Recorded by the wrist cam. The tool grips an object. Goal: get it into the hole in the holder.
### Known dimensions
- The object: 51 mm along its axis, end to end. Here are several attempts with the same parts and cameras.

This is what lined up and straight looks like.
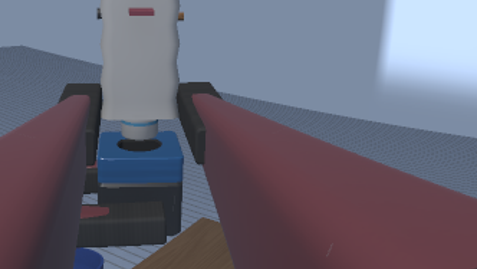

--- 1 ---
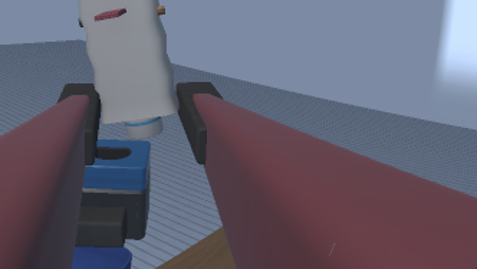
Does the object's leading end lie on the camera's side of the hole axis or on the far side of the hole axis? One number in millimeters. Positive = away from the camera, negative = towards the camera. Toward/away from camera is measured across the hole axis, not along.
-8.5
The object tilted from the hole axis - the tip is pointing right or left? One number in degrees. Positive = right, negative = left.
11
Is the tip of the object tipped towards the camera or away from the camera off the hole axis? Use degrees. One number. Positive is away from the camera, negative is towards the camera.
-2
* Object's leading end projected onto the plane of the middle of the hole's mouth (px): (145, 162)

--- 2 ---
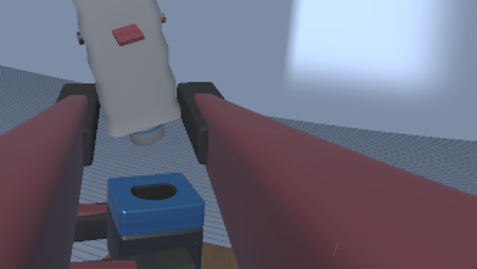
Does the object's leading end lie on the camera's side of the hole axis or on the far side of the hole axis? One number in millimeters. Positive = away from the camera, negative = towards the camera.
9.4
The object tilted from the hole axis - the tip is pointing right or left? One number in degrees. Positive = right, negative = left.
12
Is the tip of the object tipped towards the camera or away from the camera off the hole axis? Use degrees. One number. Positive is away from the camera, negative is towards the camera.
14
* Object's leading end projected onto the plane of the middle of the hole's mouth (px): (147, 176)

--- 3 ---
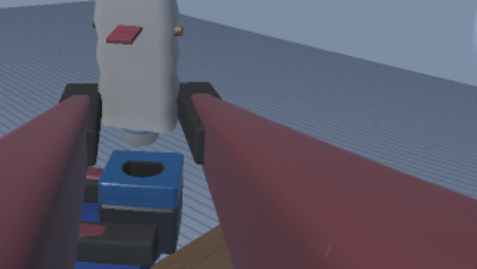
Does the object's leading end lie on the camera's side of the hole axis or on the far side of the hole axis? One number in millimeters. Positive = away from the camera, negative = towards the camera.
-3.0
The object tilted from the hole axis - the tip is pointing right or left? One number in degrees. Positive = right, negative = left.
1
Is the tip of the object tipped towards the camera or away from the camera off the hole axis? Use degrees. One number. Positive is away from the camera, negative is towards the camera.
8
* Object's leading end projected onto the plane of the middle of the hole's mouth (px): (140, 172)

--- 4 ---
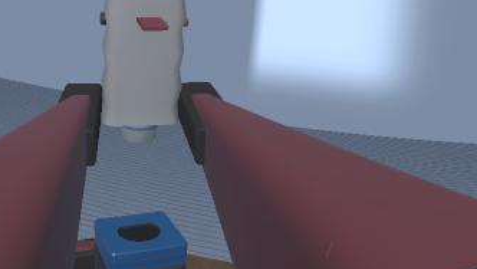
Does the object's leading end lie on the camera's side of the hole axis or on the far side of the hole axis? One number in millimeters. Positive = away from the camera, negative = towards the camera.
1.9
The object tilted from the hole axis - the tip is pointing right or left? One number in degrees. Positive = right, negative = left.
-3
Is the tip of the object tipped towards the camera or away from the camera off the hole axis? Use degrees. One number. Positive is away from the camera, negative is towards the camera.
7
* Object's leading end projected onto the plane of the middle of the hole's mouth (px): (137, 228)

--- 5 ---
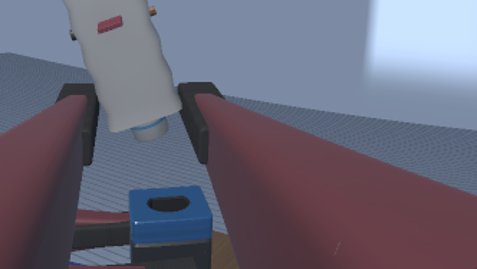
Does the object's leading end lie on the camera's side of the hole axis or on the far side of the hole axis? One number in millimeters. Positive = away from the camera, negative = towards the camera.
-1.3
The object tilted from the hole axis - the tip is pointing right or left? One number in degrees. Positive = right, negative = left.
17
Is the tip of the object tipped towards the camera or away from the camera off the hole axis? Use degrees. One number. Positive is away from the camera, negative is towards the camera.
6
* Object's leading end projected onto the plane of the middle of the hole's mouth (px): (153, 204)
